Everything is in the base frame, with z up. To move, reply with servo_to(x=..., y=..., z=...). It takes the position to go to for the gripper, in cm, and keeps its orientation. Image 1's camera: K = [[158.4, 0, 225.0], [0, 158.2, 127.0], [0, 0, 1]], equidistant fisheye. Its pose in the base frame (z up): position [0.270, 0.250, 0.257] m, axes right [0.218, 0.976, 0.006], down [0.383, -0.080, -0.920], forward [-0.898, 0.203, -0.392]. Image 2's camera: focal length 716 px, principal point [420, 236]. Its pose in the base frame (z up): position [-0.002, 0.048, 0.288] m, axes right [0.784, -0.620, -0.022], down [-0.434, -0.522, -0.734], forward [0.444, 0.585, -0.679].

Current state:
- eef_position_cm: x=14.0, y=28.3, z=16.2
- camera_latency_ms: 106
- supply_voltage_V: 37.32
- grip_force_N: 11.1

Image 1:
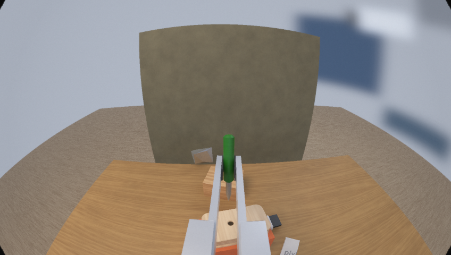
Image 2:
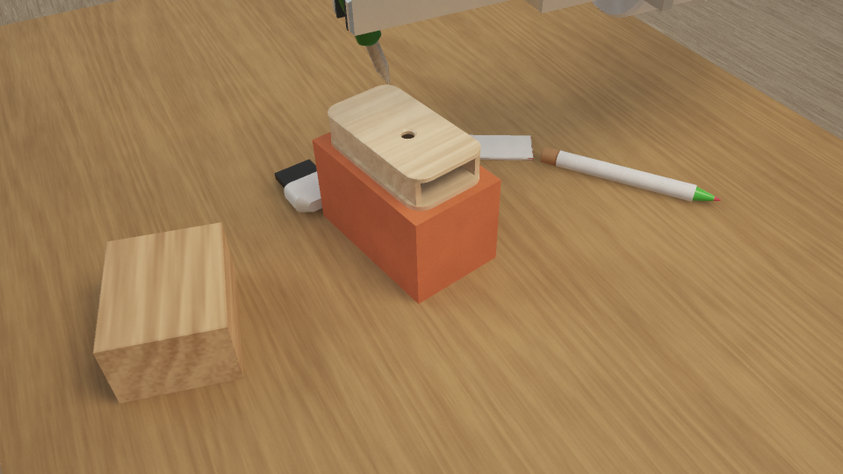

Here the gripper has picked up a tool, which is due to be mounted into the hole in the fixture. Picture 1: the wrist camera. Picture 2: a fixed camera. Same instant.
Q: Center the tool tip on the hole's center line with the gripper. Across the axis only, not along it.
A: servo_to(x=15.0, y=28.4, z=16.2)
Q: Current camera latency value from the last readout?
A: 106 ms
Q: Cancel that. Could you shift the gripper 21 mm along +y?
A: servo_to(x=14.0, y=30.4, z=16.2)
